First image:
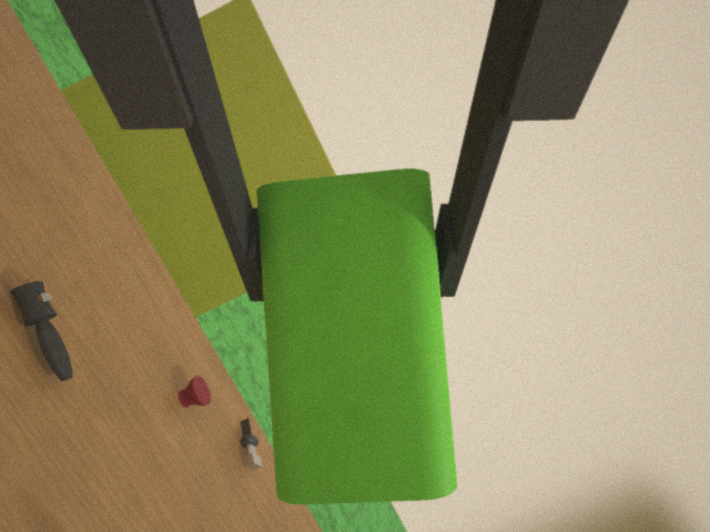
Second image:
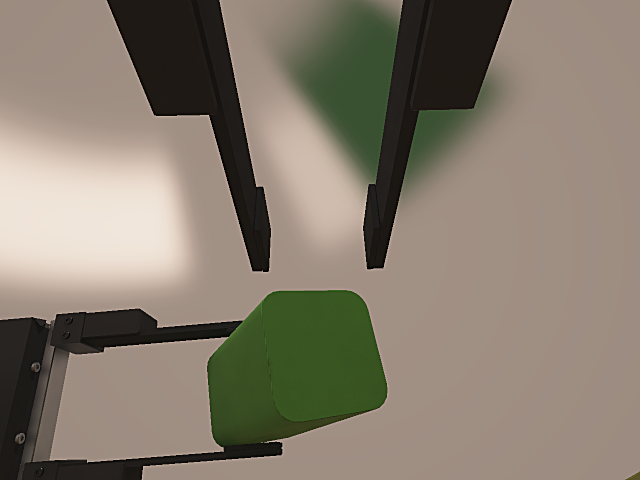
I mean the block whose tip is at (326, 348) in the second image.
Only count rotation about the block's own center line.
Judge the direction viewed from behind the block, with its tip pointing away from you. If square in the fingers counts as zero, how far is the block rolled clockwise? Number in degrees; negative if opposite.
6
